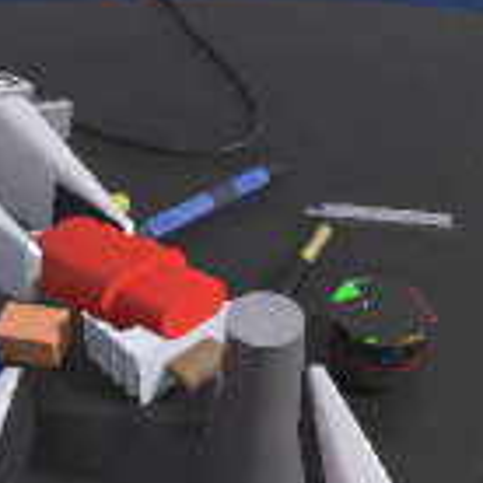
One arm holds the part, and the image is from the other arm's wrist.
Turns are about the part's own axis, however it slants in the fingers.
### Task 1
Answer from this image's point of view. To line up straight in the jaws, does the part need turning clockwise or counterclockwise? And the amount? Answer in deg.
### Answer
Clockwise, 15°
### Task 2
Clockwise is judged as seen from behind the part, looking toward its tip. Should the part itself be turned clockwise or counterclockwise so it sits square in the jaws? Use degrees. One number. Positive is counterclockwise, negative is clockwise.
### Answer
15
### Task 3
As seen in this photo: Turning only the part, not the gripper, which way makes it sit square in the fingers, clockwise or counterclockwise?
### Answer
Clockwise
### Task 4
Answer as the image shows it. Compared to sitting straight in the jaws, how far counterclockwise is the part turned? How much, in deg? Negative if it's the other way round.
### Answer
15
